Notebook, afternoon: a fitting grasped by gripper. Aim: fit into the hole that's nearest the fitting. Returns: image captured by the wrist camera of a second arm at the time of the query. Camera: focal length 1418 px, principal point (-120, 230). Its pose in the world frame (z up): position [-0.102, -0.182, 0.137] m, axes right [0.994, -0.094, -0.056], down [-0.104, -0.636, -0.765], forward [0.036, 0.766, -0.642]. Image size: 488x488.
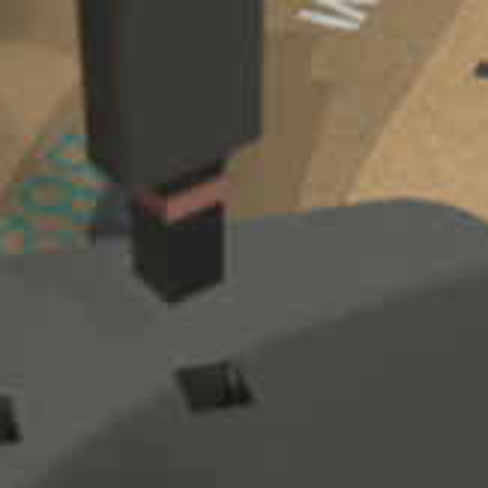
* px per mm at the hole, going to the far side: 7.2
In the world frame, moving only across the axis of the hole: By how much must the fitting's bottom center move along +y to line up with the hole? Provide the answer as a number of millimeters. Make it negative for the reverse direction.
-0.6
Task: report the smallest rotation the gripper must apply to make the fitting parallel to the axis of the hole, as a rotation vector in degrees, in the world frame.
[4, 5, 0]
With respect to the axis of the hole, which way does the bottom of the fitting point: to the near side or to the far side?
near side
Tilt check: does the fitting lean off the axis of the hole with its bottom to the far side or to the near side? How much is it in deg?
near side, 3°
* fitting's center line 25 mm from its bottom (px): (171, 43)
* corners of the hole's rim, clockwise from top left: (172, 367), (232, 357), (255, 403), (192, 413)
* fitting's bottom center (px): (177, 279)
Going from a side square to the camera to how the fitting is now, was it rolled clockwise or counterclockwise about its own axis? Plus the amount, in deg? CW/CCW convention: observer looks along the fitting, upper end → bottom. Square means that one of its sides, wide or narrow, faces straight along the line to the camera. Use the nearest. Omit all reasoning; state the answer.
counterclockwise, 35°
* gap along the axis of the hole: 14.2 mm
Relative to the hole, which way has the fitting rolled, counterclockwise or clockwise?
counterclockwise
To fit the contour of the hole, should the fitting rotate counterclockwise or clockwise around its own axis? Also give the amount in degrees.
clockwise, 18°
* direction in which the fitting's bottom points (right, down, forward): [0.14, 0.80, 0.58]
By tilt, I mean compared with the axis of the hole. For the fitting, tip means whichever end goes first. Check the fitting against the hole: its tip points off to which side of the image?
Right
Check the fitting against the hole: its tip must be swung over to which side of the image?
Left
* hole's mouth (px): (213, 385)
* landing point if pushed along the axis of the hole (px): (166, 385)
